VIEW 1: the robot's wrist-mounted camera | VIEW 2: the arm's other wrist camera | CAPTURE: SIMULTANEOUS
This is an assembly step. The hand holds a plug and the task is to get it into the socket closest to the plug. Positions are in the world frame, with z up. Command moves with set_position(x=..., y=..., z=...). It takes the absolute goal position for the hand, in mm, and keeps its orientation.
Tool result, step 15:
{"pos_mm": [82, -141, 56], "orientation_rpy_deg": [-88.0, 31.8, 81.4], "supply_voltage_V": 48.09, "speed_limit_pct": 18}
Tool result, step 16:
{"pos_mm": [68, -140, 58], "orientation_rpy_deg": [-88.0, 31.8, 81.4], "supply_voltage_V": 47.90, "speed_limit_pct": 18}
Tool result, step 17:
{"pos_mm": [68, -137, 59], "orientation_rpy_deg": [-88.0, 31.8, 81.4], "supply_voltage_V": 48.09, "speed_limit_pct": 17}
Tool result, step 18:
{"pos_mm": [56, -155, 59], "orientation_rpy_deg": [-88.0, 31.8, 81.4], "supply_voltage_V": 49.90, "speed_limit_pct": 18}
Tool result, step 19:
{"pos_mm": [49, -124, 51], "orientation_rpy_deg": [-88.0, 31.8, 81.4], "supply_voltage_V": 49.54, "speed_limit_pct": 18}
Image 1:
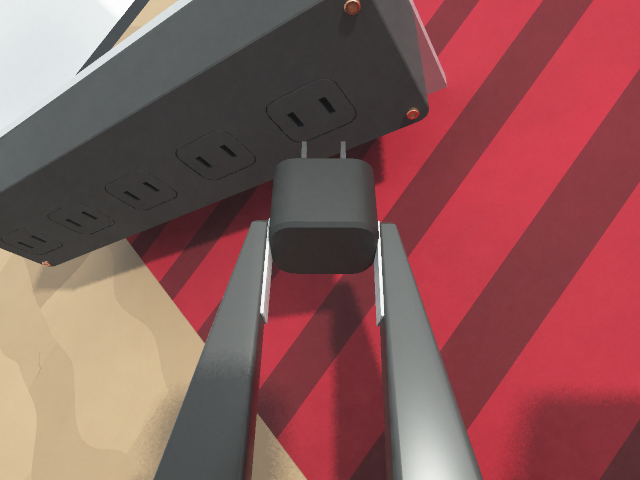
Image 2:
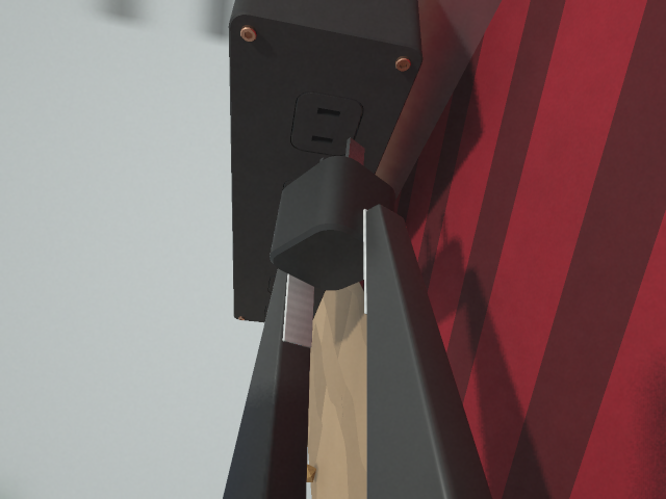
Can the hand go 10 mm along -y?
set_position(x=49, y=-134, z=51)
